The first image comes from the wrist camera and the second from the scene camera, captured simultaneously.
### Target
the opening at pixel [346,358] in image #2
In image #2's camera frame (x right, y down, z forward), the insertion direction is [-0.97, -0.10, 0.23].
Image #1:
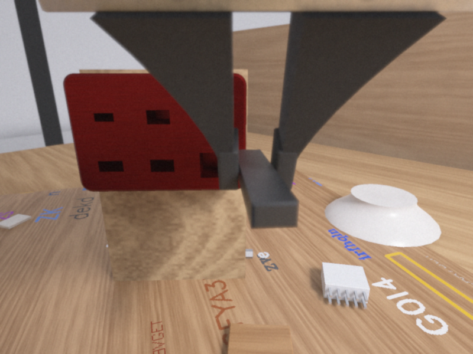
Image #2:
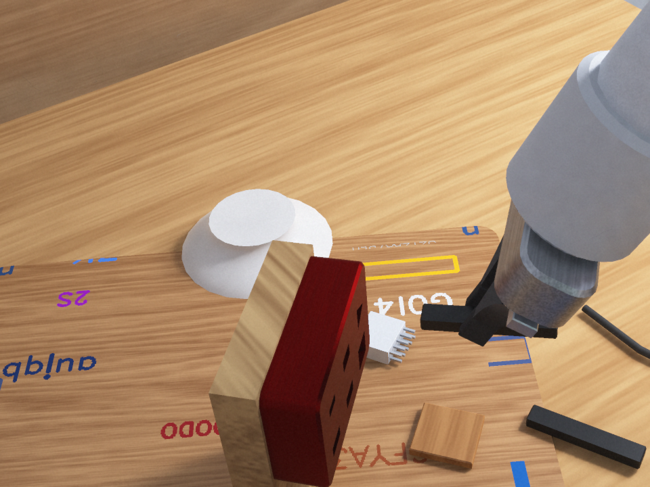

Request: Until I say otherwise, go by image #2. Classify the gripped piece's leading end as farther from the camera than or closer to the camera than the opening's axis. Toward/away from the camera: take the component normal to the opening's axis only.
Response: farther
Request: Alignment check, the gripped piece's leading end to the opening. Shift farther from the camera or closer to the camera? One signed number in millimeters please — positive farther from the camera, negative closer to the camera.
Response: -37.9
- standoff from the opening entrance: 26.0 mm
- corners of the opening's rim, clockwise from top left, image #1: (145, 109), (169, 109), (170, 124), (147, 124)
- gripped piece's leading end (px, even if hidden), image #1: (247, 156)
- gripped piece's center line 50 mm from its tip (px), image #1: (266, 197)
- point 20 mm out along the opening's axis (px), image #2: (391, 364)
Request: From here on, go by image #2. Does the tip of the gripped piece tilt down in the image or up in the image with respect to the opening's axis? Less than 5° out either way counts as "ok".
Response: ok
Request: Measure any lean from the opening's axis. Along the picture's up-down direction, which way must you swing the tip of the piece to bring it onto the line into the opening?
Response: Upward
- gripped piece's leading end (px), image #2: (421, 316)
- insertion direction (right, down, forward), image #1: [-0.03, -0.33, 0.94]
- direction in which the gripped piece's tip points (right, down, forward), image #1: [-0.07, -0.28, 0.96]
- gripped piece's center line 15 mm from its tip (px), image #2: (453, 318)
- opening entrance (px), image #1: (158, 117)
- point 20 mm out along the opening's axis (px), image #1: (147, 123)
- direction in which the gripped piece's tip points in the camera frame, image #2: [-0.97, -0.05, 0.23]
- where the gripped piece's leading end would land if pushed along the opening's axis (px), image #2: (367, 309)
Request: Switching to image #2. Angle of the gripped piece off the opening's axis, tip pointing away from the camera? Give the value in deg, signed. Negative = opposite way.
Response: 0.7
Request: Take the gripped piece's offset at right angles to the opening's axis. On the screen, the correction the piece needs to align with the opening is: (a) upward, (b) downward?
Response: (b) downward
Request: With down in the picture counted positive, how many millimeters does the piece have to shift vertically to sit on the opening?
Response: 23.0 mm
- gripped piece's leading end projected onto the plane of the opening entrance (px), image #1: (243, 143)
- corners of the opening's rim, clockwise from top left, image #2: (348, 342), (349, 353), (343, 373), (342, 362)
